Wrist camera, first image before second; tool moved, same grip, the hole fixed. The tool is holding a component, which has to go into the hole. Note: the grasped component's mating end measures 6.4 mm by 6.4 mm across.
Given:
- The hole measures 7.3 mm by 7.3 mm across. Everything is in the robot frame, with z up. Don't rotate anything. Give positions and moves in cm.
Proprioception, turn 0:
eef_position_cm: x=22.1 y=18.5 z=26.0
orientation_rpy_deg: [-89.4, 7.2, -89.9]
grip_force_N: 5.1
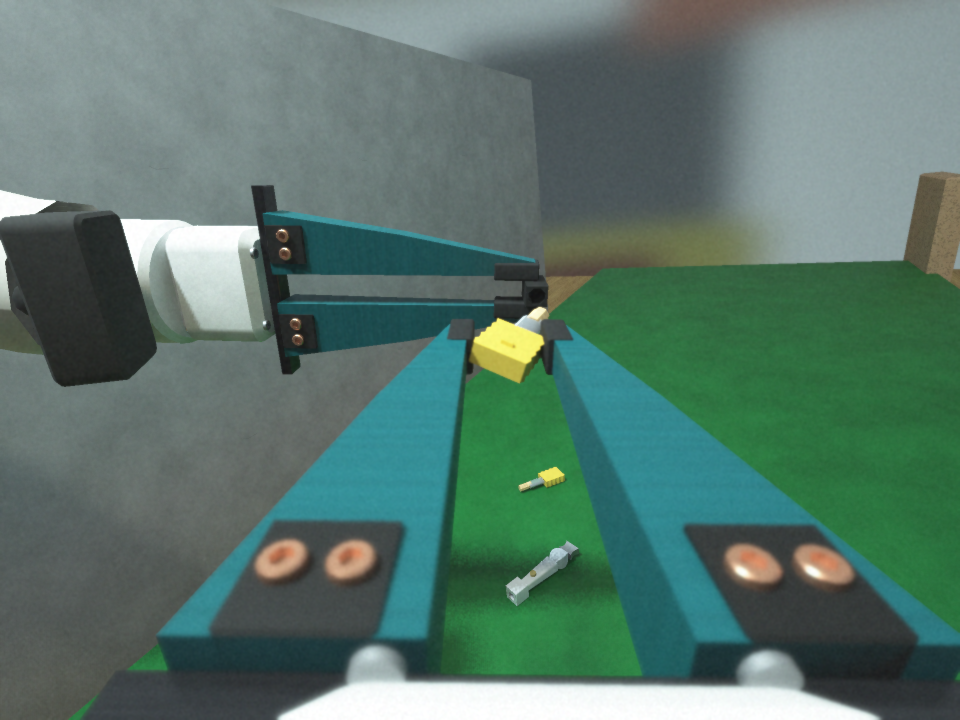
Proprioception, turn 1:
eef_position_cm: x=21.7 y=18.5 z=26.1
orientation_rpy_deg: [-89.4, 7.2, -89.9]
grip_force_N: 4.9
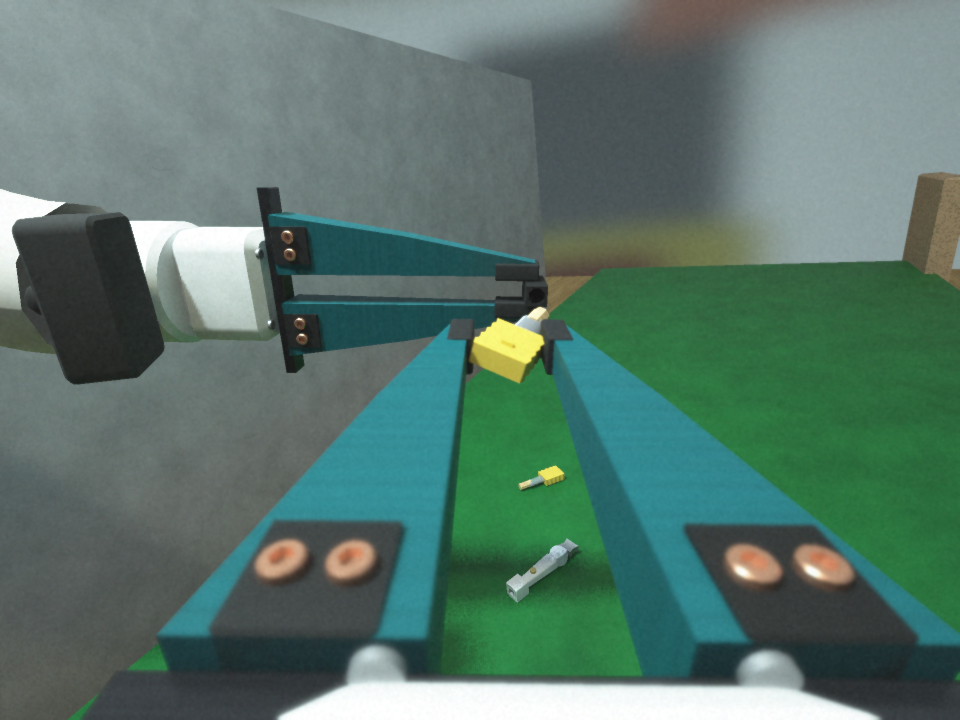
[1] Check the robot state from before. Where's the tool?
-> x=21.7 y=18.5 z=26.1
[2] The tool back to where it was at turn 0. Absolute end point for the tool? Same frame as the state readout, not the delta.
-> x=22.1 y=18.5 z=26.0
